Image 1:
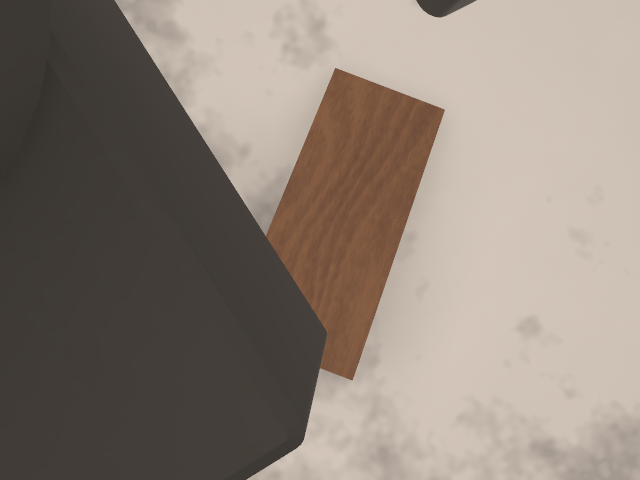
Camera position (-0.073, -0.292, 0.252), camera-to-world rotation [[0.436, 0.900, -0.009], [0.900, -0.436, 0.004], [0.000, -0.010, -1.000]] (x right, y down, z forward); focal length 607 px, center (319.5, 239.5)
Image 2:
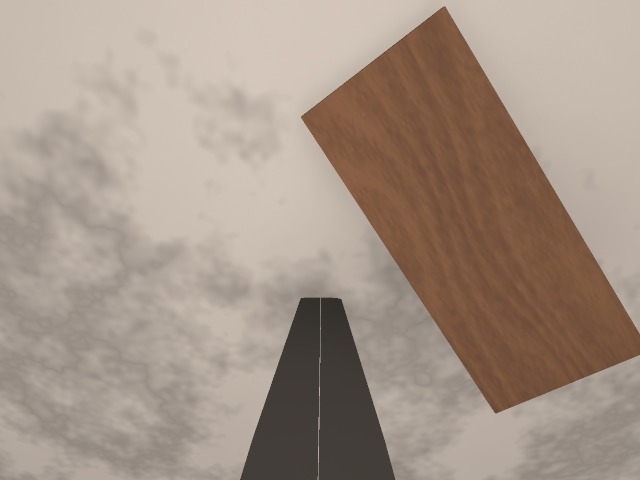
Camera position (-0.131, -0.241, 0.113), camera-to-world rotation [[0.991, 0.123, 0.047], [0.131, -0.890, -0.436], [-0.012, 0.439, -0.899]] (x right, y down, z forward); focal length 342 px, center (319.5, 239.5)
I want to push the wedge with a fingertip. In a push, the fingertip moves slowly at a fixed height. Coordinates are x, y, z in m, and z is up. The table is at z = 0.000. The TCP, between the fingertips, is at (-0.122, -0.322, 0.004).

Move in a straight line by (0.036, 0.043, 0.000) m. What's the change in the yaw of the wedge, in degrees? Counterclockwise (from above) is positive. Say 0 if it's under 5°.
-30

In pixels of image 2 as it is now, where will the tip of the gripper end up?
(442, 214)

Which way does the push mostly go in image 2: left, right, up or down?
right

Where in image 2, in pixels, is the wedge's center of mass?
(484, 258)

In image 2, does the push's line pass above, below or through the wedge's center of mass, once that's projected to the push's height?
Above it
